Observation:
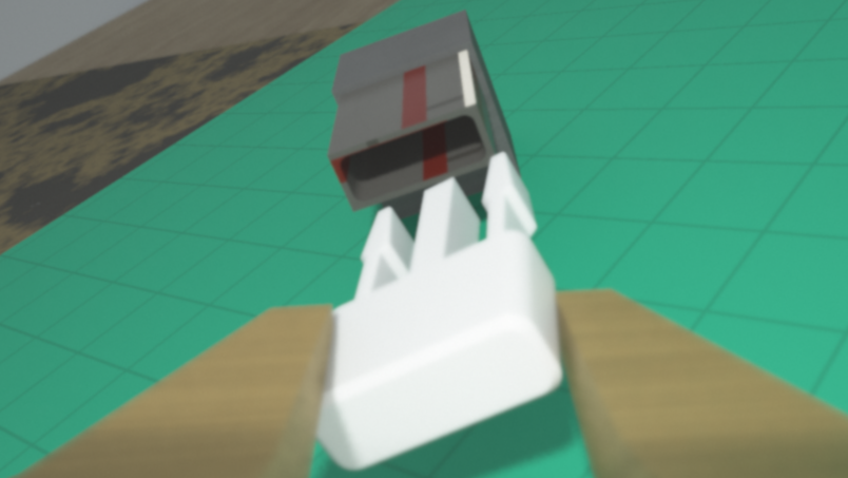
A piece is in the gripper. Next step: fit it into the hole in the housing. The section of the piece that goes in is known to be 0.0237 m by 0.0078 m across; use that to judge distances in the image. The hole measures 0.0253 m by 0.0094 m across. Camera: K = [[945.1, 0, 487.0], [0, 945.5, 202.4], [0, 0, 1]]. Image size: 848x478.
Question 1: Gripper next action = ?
Tilt the piece's rear end 5° right, pivoting on its tip. Twist it 9° clockwise, as seen from its rear end. Shift the piece 6.1 mm left and 5.5 mm farther from the camera. Then push it straight in.

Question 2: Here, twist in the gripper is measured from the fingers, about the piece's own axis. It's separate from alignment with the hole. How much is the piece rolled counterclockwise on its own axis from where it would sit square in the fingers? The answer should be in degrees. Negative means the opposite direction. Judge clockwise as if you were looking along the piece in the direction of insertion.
27

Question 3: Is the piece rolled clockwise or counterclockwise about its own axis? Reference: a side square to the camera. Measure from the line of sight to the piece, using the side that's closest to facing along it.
Counterclockwise
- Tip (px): (452, 204)
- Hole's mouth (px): (413, 158)
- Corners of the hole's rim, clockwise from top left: (336, 159), (471, 111), (489, 158), (357, 204)
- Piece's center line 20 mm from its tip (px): (443, 275)
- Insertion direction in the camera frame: [-0.07, -0.44, 0.90]
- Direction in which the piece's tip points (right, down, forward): [0.02, -0.46, 0.89]
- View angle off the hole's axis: 23°
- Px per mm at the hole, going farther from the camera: 5.2
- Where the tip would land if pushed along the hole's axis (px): (446, 129)
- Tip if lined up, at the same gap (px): (412, 238)
